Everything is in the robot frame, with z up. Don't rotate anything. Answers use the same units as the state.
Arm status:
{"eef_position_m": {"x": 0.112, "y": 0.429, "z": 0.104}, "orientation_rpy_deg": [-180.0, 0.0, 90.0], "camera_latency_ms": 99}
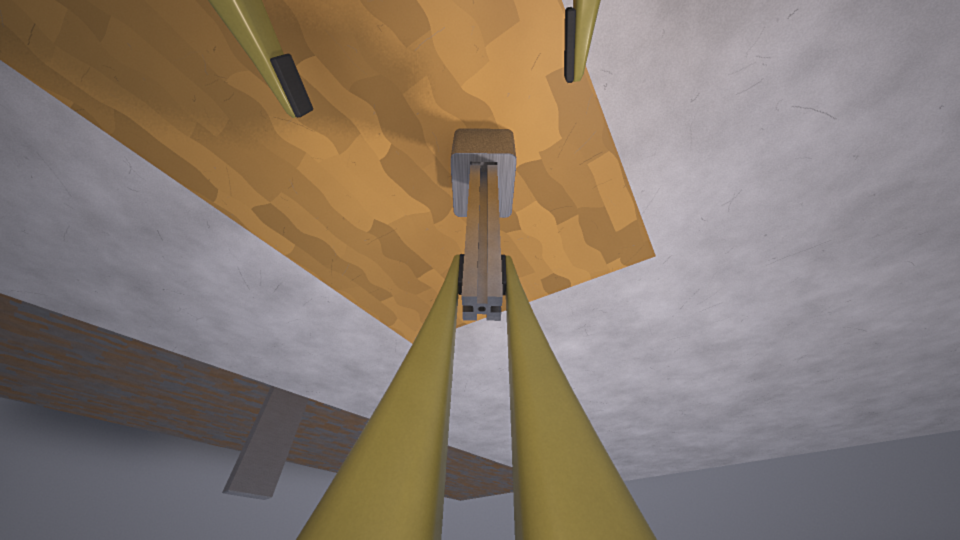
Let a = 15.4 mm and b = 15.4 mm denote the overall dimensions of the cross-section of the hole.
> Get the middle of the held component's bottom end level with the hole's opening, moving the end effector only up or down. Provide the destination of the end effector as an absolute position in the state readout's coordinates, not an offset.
{"x": 0.112, "y": 0.429, "z": 0.101}
